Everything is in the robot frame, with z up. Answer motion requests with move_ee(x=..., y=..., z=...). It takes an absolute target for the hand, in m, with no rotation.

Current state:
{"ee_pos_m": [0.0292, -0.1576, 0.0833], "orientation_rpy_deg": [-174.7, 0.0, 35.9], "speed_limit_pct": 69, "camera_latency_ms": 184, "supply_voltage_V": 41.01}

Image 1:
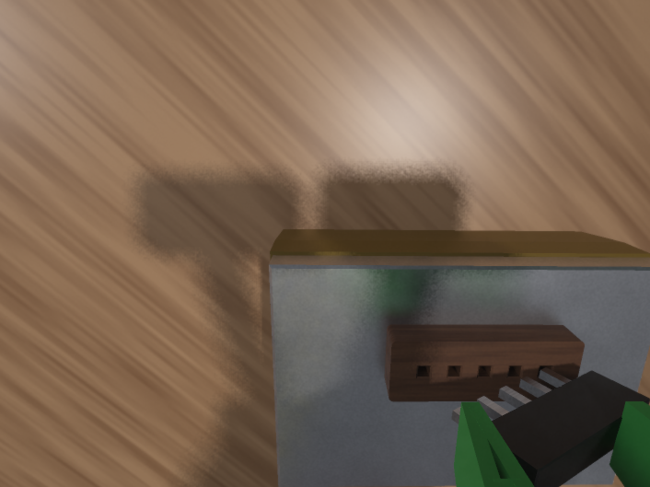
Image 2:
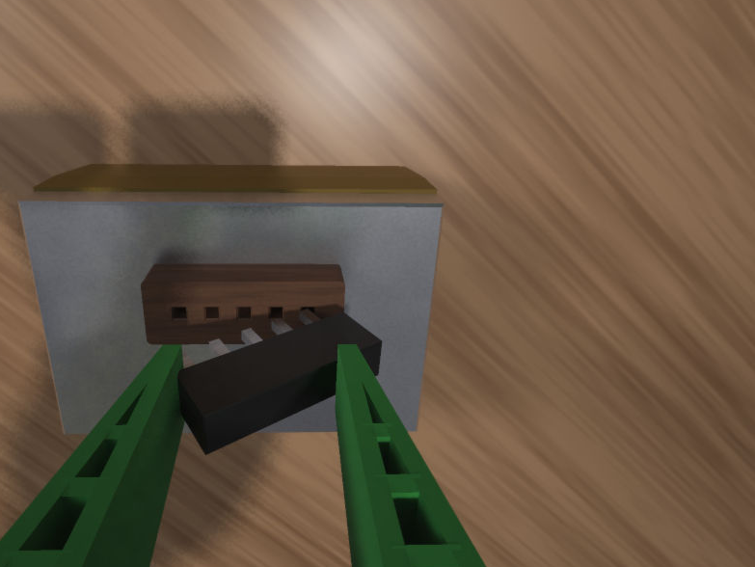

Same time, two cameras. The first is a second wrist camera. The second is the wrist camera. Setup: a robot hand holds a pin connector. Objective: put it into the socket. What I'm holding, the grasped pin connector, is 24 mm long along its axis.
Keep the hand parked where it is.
move_ee(x=0.0292, y=-0.1576, z=0.0833)
